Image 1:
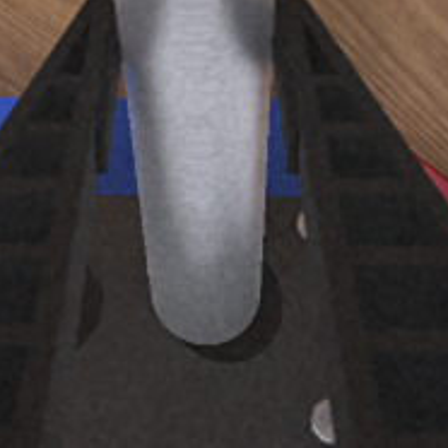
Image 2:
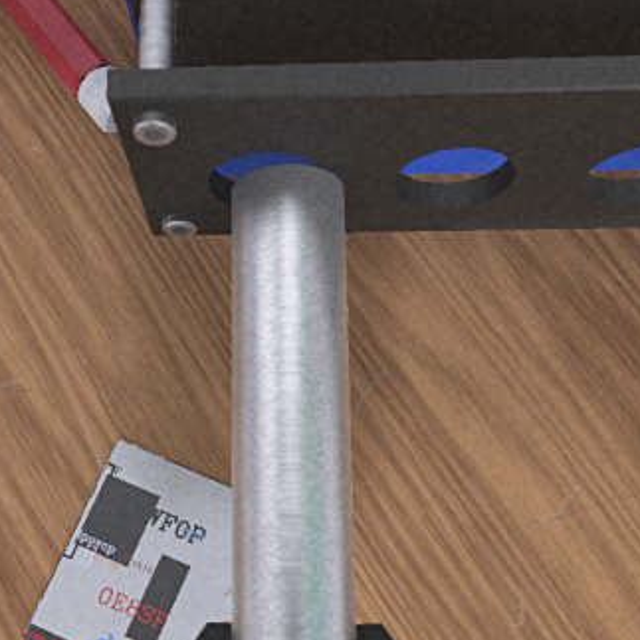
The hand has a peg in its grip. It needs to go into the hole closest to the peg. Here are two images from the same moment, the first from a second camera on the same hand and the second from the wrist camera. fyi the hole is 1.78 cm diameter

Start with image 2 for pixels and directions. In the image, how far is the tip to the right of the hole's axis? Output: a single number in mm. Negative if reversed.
3

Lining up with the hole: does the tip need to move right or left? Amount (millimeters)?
3 mm left

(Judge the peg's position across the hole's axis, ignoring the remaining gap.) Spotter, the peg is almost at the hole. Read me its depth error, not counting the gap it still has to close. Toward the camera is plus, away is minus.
-2 mm

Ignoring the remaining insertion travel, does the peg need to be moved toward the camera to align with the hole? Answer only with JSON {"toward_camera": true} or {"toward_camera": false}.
{"toward_camera": true}

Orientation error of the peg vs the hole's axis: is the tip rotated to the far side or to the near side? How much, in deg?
1° to the near side
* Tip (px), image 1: (205, 286)
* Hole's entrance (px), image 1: (225, 301)
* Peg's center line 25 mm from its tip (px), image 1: (202, 215)
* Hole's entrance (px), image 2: (267, 184)
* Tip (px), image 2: (287, 192)
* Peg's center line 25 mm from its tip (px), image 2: (289, 348)
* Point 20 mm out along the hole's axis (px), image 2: (266, 308)
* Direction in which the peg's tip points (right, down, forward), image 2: [0.00, -0.98, 0.21]
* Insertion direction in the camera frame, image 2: [0.01, -0.97, 0.22]
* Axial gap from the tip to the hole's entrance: 0 mm
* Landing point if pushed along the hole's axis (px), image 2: (287, 190)
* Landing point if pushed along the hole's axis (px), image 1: (205, 287)

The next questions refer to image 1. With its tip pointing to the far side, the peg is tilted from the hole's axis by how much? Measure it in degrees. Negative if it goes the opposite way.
-1

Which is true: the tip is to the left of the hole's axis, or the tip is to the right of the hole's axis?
Left

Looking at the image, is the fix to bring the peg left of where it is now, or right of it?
The fix is to bring it right.
